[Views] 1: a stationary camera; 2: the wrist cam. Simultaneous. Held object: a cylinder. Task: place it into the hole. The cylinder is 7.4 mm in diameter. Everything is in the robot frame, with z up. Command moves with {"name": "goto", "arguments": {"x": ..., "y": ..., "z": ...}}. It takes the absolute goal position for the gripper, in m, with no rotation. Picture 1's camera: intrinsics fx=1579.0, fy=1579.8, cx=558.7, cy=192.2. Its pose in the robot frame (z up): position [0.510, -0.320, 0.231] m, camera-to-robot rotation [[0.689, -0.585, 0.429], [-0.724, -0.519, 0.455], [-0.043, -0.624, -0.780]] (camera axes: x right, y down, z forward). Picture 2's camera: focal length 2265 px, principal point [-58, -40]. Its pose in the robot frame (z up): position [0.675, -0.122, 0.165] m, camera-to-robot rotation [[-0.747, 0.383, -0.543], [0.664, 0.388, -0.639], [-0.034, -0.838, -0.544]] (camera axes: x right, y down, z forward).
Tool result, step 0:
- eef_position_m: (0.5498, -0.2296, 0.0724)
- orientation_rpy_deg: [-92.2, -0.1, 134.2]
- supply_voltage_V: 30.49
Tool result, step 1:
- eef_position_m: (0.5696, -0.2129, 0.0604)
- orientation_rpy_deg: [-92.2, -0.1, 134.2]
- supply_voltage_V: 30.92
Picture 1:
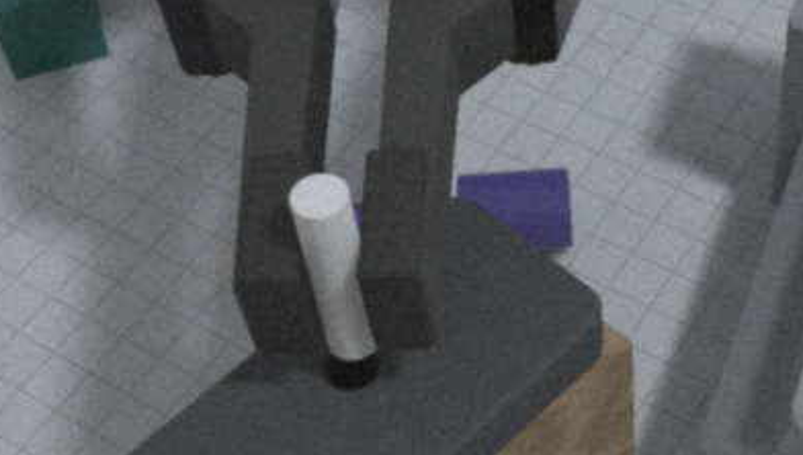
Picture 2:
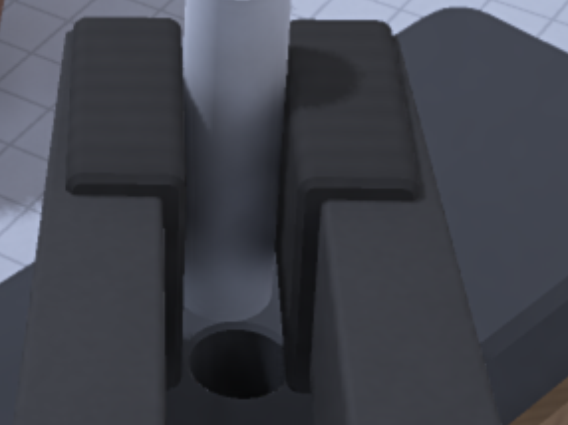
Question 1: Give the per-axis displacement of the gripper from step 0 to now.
(0.0198, 0.0167, -0.0120)

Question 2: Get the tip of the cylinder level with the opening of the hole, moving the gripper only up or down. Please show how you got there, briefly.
Now at (0.5696, -0.2129, 0.0604)
Move by (0.0000, 0.0000, -0.0072)
x: 0.5696 + 0.0000 = 0.5696
y: -0.2129 + 0.0000 = -0.2129
z: 0.0604 - 0.0072 = 0.0532
Answer: {"name": "goto", "arguments": {"x": 0.5696, "y": -0.2129, "z": 0.0532}}
